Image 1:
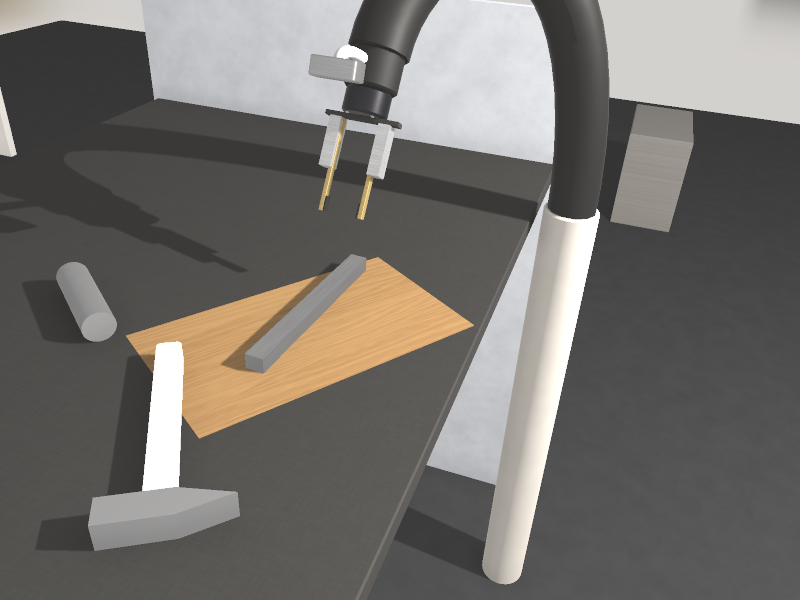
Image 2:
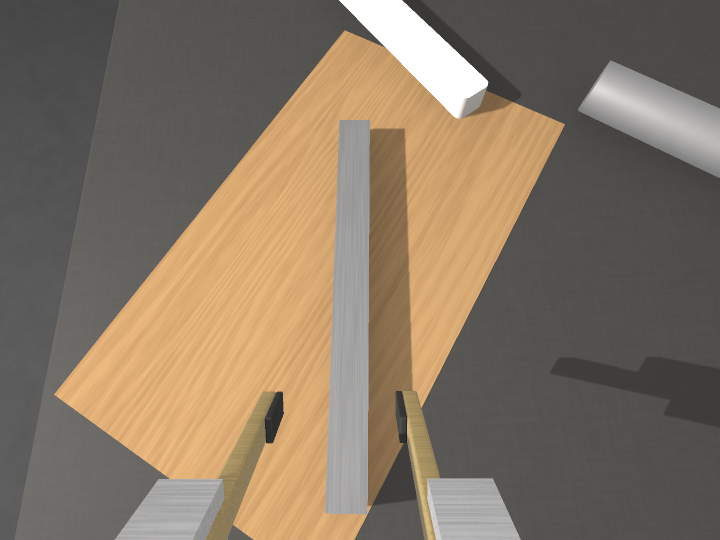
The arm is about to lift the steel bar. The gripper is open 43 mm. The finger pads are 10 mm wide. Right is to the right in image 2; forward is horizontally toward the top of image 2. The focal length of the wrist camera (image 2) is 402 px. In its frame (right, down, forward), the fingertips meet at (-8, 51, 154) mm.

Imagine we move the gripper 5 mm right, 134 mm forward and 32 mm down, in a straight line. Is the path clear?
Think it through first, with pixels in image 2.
Path of the gripper's tip: (339, 402) to (356, 157)
Height above the table: 105 mm to 72 mm
Nothing is in the way.
Answer: Yes.
